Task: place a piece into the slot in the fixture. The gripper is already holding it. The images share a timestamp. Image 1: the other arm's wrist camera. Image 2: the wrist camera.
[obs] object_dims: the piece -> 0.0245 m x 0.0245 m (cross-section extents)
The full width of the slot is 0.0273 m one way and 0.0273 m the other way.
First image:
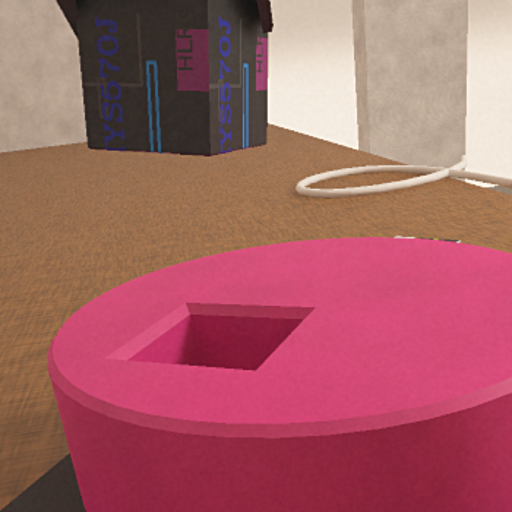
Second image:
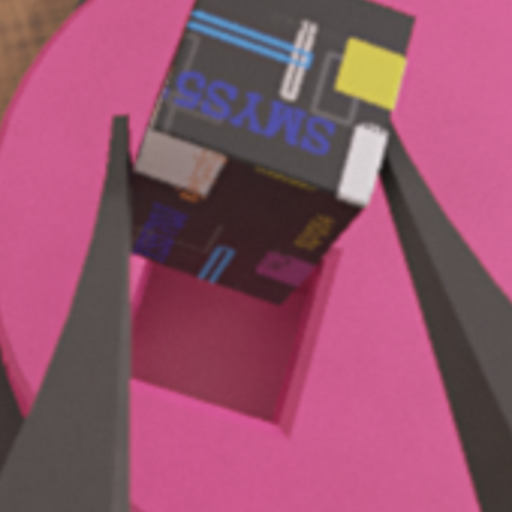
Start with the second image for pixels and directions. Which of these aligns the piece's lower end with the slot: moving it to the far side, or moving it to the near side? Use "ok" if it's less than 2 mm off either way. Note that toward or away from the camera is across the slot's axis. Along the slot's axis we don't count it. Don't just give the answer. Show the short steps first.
The second image: lower end at (218, 194), slot at (220, 311)
The first image: lower end at (181, 147), slot at (215, 331)
Let g be the gap along the axis, d the offset away from the second image's camera, and s the offset to the right in the second image
s ≈ -4.6 mm
In the second image it looks 14.8 mm out along the axis: 0.25 g + 0.97 d + 0.04 s = 14.8
In the first image it looks 35.1 mm out along the axis: 0.94 g + 0.31 d - 0.16 s = 35.1
Solving: g = 34.4 mm, d = 6.6 mm
=> Near side

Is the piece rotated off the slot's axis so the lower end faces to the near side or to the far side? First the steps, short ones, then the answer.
Lower end at (218, 194)
30 mm back along its center line: (268, 107)
If it were straight, that would be at (237, 110)
The difference has a component of 11.6 px to the far side
At about 7.96 px/mm, that's 11.6 / 7.96 = 1.5 mm
Its top leans asin(1.5 / 30) = 3° that way, so its lower end points to the near side
=> Near side

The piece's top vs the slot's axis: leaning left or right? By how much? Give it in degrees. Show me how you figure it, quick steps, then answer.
Lower end at (218, 194)
30 mm back along its center line: (268, 107)
If it were straight, that would be at (237, 110)
The difference has a component of 28.5 px right
At about 8.62 px/mm, that's 28.5 / 8.62 = 3.3 mm
Its top leans asin(3.3 / 30) = 6° that way, so its lower end points left
=> 6° right

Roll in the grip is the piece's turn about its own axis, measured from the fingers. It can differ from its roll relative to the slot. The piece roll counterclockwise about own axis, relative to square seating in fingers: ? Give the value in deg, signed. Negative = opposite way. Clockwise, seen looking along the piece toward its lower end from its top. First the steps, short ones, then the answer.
Across its lower end, its midline runs from (132, 163) to (303, 224)
Square in the fingers, that would run from (128, 194) to (305, 193)
So it's rolled about 21° clockwise
=> -21
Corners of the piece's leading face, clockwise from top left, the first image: (87, 149), (159, 139), (267, 145), (210, 156)
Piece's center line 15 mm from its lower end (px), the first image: (178, 58)
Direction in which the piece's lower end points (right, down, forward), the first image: [-0.01, 0.92, 0.40]
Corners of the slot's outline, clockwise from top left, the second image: (163, 205), (327, 257), (280, 424), (107, 368)
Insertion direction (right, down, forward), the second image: [-0.09, 0.41, 0.91]
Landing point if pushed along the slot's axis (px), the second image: (201, 264)
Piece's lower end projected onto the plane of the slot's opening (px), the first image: (207, 319)
